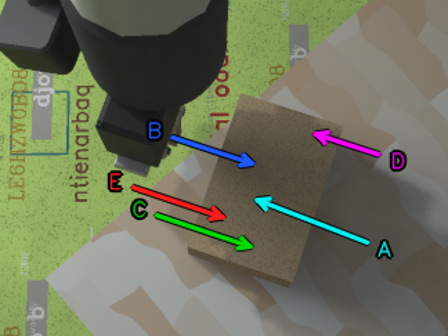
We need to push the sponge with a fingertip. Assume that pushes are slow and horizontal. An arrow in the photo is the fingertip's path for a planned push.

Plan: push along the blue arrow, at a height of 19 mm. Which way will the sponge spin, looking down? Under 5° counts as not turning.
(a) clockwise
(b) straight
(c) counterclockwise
a

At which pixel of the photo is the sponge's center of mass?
(264, 191)

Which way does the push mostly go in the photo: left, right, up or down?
right
